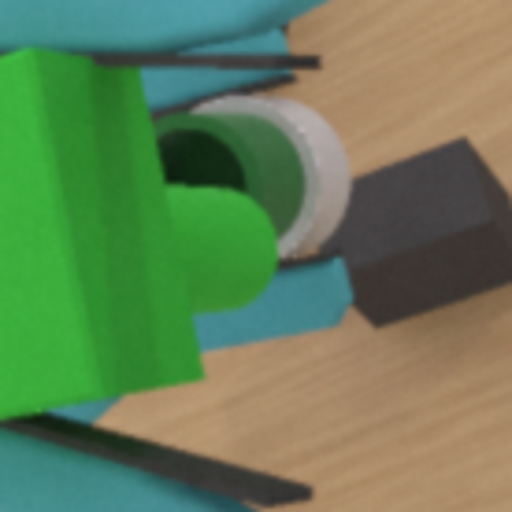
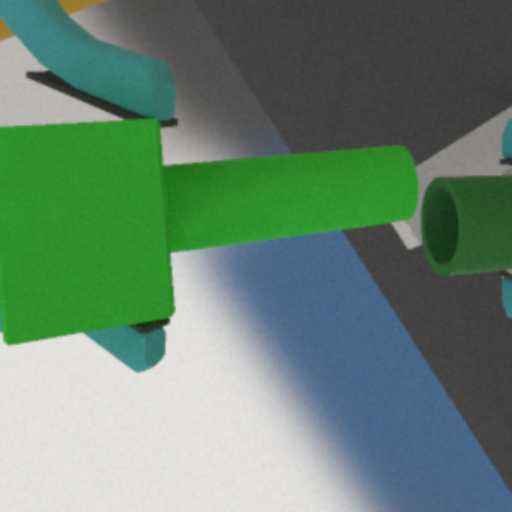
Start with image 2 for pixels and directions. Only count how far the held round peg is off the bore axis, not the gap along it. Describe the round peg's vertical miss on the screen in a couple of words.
Too far up
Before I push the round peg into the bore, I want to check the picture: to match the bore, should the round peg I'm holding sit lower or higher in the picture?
lower
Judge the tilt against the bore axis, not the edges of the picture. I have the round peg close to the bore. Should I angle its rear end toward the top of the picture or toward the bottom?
Top
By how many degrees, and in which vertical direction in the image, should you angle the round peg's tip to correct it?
4° down
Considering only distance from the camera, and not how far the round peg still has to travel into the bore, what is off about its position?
It is too far from the camera
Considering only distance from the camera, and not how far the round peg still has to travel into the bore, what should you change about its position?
Move it closer to the camera
